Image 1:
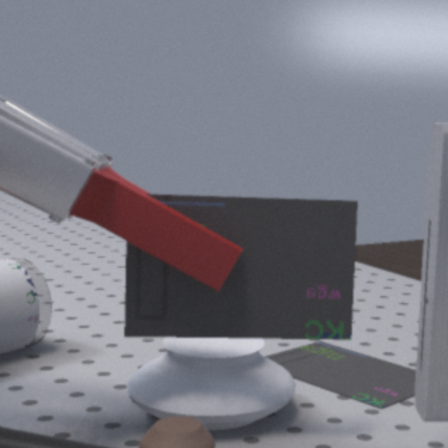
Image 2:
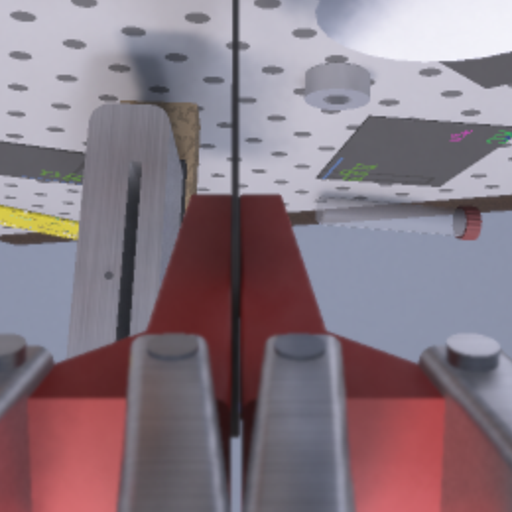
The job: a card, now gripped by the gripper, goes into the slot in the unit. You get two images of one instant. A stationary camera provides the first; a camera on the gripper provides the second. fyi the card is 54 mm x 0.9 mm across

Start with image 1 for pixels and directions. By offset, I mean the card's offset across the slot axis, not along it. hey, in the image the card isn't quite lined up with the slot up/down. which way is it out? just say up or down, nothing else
up
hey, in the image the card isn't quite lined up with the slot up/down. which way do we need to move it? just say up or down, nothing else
down
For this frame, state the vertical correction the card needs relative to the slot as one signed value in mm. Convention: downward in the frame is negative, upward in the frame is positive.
-9 mm
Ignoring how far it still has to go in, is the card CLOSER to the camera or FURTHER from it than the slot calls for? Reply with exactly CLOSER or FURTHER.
FURTHER
